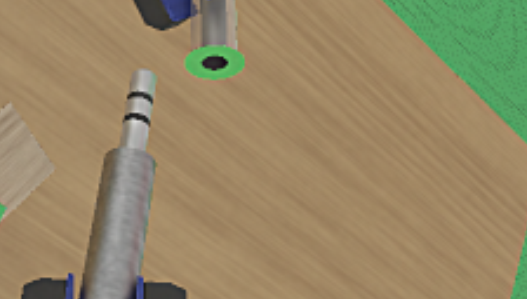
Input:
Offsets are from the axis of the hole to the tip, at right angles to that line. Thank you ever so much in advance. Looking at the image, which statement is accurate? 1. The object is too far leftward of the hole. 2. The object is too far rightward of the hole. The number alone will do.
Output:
1
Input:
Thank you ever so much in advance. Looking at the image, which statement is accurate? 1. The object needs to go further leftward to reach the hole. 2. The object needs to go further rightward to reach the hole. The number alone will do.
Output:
2
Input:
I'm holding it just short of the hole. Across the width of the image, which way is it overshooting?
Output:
To the left.
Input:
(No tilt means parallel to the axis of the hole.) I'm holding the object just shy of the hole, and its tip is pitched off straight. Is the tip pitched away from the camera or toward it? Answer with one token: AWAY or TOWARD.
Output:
AWAY
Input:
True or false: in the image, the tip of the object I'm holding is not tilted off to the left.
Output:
True
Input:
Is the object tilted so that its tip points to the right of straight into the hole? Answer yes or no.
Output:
yes
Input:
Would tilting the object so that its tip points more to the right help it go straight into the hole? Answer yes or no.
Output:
no
